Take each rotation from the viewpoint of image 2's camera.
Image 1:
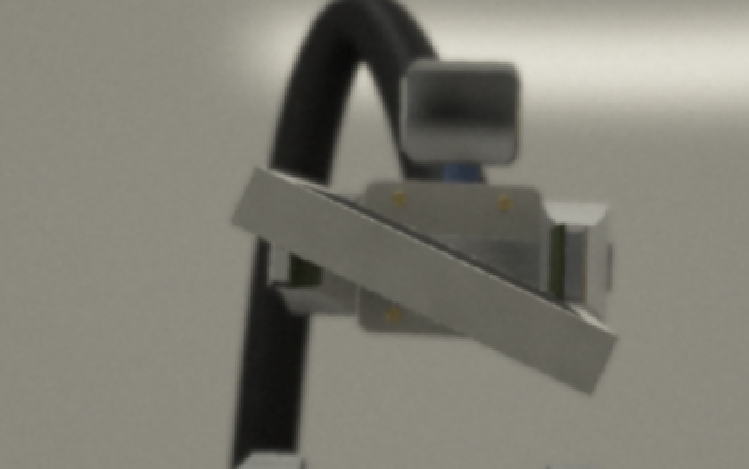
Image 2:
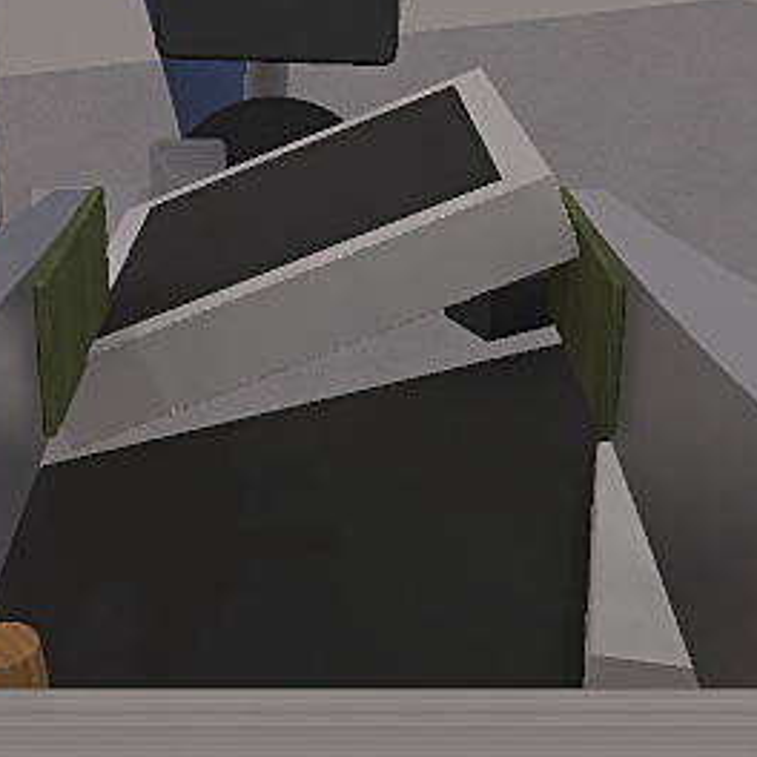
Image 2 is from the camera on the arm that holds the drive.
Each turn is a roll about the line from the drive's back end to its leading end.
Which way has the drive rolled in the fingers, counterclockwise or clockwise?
Counterclockwise
